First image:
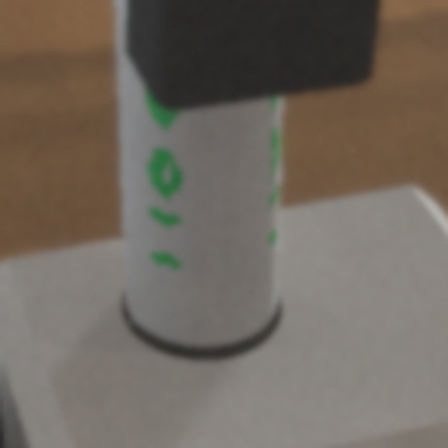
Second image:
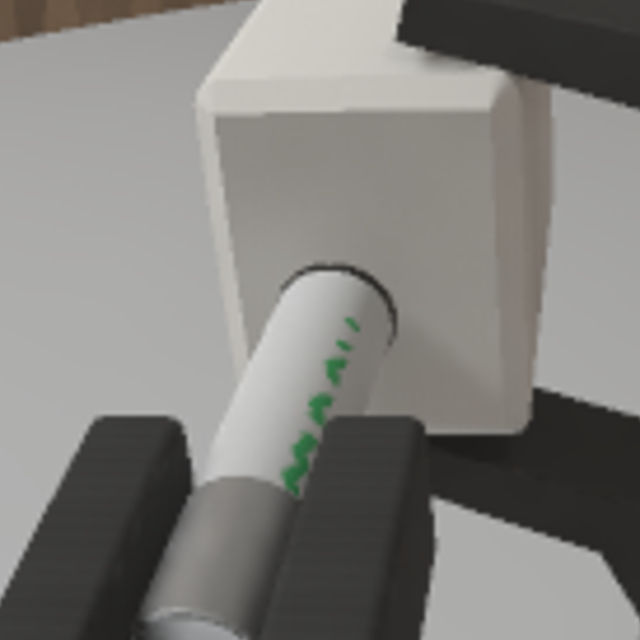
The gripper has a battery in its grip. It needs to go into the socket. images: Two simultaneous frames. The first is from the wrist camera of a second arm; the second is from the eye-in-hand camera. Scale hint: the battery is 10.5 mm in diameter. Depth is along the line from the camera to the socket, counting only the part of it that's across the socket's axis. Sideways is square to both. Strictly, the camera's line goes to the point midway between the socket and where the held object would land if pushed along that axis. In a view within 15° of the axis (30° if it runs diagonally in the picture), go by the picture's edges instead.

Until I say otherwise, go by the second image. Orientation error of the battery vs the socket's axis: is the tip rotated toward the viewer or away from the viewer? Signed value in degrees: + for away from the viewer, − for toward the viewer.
-1

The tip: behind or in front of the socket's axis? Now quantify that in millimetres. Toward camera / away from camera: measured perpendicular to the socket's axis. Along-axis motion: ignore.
0.0 mm

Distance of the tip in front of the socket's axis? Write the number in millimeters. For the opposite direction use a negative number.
0.0

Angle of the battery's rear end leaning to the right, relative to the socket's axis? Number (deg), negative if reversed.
-2
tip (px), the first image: (201, 301)
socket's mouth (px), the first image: (201, 305)
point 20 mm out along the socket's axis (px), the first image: (204, 63)
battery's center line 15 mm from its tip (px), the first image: (199, 118)
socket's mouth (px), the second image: (336, 317)
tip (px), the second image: (334, 319)
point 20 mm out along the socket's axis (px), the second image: (293, 450)
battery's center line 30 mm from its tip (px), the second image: (250, 535)
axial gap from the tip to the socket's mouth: 0.4 mm
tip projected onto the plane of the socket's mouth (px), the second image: (335, 317)
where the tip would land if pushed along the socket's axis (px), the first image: (201, 305)

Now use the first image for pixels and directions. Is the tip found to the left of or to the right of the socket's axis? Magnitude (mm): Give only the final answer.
0.0 mm

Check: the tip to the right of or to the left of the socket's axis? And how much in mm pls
0.0 mm

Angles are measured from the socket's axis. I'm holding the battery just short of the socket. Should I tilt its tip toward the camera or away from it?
Away from the camera.

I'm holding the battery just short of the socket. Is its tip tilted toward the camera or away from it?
Toward the camera.
